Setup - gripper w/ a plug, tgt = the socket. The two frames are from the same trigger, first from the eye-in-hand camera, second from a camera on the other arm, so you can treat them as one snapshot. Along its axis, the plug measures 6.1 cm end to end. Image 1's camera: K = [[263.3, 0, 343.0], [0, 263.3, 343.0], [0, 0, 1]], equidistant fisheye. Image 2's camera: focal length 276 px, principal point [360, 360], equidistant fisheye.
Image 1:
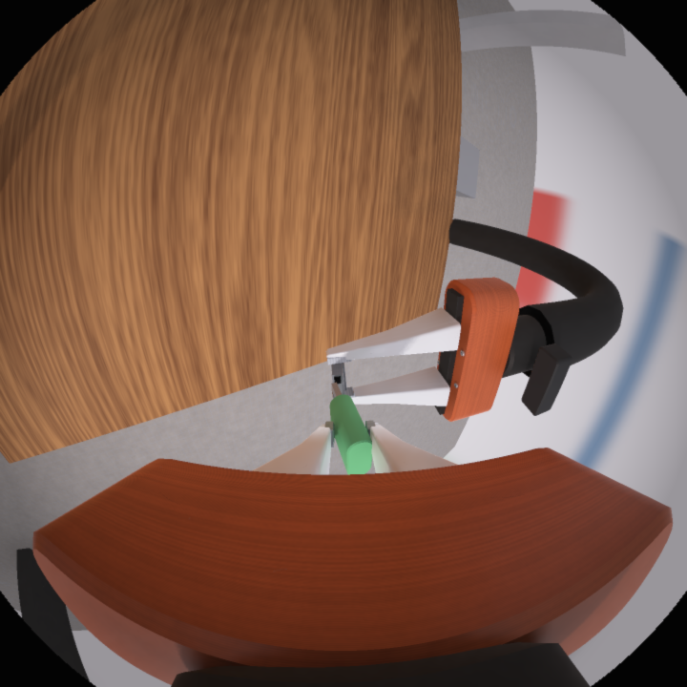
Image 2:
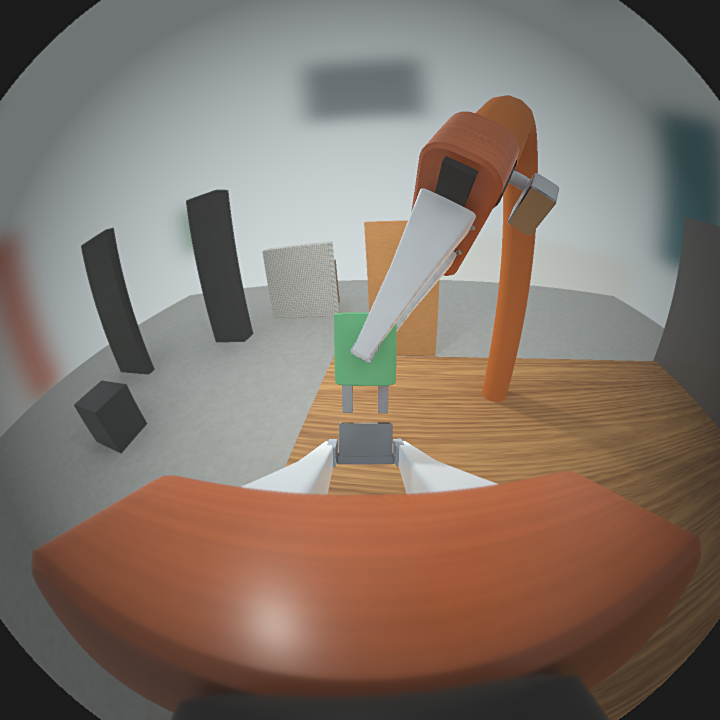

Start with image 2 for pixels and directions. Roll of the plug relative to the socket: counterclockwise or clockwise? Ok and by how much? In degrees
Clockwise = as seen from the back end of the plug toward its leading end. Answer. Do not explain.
clockwise, 4°
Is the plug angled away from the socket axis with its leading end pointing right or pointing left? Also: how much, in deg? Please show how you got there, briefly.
Leading end at [365, 412]
50 mm back along its center line: [365, 331]
If it were straight, that would be at [365, 333]
The difference has a component of 0.0 px right
At about 1.62 px/mm, that's 0.0 / 1.62 = 0.0 mm
Its back end leans asin(0.0 / 50) = 0° that way
So: 0°
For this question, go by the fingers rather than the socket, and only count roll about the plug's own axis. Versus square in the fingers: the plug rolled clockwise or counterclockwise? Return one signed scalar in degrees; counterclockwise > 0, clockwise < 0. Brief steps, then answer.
Across its leading end, its midline runs from [342, 412] to [388, 412]
Square in the fingers, that would run from [342, 412] to [388, 412]
So it's rolled about 0°
So: 0
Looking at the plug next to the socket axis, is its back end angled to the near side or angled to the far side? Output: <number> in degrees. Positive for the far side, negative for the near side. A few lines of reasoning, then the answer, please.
If it were straight, the plug would be seen about 86° from end-on
It's seen about 71° from end-on
Its back end leans 86 - 71 = 15° to the near side, so its leading end points to the far side
So: -15
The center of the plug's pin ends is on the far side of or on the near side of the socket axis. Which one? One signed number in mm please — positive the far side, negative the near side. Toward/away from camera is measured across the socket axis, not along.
3.4
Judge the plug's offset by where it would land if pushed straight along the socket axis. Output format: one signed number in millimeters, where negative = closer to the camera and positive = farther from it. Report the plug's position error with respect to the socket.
3.4
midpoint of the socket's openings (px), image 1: [338, 391]
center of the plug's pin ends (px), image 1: [334, 397]
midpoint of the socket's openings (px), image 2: [365, 423]
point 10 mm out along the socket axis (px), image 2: [365, 406]
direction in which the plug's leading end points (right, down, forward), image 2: [0.00, 0.99, 0.14]
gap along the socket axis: 6.3 mm
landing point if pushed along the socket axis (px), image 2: [365, 422]
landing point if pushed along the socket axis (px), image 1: [334, 391]
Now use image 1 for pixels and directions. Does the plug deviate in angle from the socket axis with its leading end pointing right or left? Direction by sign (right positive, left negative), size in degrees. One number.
-15
